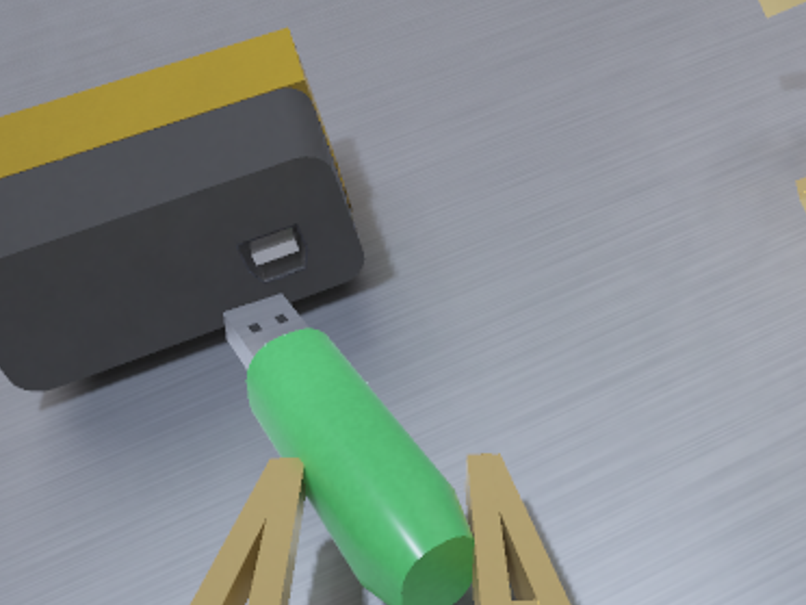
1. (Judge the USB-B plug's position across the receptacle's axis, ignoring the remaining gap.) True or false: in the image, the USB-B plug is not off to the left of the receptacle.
False

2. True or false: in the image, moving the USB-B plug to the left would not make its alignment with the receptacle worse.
False

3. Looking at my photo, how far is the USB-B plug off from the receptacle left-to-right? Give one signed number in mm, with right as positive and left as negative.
-4 mm

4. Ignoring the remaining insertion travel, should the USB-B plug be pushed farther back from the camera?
No.

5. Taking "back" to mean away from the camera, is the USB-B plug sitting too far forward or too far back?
too far back

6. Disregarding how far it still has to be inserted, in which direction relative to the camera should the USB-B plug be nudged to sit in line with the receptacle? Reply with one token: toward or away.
toward

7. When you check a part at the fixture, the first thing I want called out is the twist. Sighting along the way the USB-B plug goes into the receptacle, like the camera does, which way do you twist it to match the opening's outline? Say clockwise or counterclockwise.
counterclockwise

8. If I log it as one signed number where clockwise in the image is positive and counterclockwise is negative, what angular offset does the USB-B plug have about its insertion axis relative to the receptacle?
15°

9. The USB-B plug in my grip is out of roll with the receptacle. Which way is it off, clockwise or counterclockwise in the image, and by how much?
Clockwise, by 15°.

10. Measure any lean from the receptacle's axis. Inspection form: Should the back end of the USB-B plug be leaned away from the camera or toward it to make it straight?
The back end should be leaned 5° away from the camera.

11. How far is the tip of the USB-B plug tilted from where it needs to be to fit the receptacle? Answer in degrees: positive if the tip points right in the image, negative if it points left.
-17°
